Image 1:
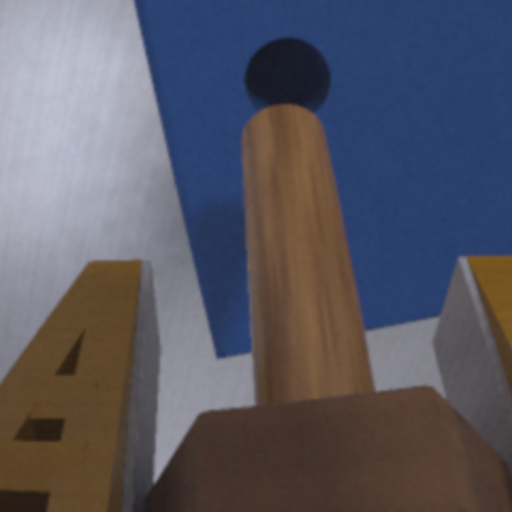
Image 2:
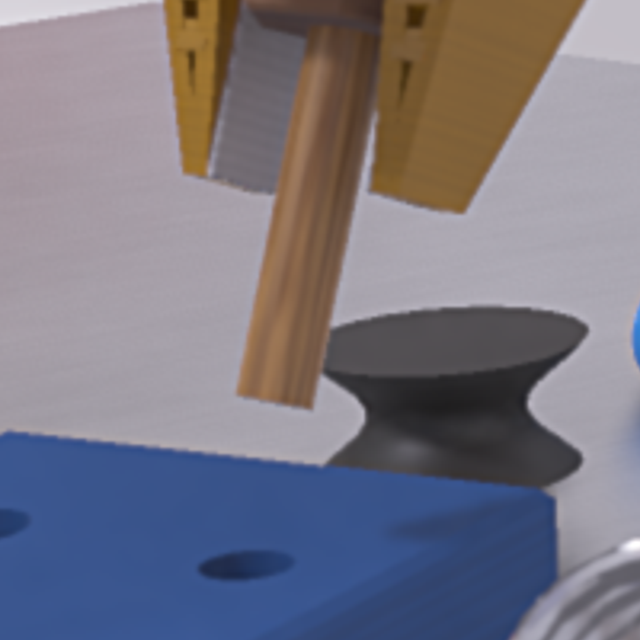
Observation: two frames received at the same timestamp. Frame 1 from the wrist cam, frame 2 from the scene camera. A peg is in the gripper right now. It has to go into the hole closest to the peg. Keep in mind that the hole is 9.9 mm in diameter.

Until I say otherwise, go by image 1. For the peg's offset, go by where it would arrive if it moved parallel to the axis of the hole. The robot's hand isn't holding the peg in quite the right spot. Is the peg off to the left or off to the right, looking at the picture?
It's off to the left.

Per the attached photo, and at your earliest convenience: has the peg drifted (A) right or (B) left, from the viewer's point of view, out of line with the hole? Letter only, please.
B

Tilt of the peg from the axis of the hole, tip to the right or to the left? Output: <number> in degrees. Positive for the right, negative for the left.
0

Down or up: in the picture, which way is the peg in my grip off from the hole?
down

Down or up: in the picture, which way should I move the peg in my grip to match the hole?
up

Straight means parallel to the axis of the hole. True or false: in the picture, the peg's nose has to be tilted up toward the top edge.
False

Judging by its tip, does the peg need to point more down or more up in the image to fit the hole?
down

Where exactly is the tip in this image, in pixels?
(283, 140)

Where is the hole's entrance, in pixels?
(287, 80)

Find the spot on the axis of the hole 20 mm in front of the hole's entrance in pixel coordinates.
(309, 110)

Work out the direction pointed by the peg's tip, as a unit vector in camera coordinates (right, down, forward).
[-0.02, -0.71, 0.71]

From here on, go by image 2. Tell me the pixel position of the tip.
(273, 403)

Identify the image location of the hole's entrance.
(246, 565)

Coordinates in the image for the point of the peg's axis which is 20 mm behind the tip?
(316, 197)

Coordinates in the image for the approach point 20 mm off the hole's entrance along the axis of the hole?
(231, 368)

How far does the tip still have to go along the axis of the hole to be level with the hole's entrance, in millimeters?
16 mm

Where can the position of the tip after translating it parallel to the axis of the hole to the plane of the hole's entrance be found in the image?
(285, 559)

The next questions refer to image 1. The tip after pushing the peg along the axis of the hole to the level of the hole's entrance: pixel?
(271, 110)
